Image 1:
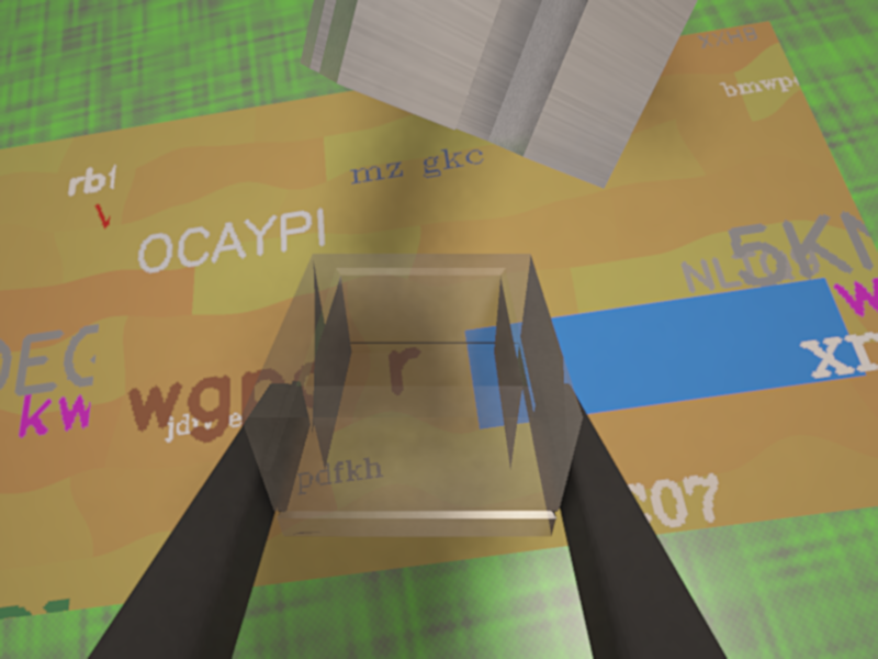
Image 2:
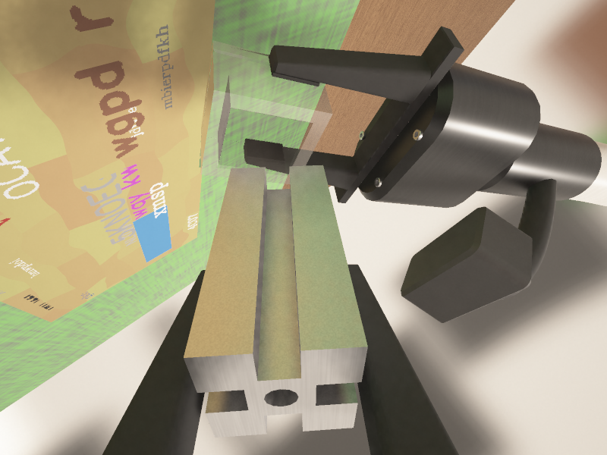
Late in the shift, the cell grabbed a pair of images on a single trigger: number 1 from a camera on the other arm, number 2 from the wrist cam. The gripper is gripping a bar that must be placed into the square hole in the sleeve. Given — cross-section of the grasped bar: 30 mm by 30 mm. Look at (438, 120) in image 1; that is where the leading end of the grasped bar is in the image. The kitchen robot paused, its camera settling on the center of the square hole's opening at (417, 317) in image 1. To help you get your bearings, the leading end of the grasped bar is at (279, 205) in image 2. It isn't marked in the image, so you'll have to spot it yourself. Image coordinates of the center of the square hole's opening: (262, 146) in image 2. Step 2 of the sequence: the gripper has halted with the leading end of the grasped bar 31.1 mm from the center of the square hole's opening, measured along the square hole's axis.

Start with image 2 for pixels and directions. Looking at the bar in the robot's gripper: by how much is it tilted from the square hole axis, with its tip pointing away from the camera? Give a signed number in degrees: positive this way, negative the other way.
23
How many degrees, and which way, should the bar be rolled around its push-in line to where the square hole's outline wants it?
18° clockwise.
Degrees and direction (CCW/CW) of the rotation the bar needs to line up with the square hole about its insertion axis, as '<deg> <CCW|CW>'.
18 CW
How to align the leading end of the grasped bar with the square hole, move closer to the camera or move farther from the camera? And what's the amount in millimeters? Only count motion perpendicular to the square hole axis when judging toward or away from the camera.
farther, 2 mm
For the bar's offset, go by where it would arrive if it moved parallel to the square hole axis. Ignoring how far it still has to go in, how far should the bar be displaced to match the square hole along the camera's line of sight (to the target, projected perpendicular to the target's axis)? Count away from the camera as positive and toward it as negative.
+2 mm
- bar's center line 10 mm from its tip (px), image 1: (469, 28)
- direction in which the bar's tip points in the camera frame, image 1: [-0.35, 0.85, 0.39]
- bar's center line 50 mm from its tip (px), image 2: (280, 321)
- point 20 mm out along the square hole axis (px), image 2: (266, 185)
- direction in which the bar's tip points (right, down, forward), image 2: [-0.06, -0.59, 0.80]
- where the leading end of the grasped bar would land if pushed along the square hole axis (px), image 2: (271, 141)
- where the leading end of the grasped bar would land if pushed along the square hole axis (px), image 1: (438, 327)
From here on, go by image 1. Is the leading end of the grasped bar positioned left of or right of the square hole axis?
right
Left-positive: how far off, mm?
-3 mm
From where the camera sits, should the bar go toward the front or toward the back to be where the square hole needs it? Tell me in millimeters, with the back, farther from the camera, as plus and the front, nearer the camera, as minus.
+3 mm
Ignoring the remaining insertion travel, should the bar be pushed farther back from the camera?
Yes.
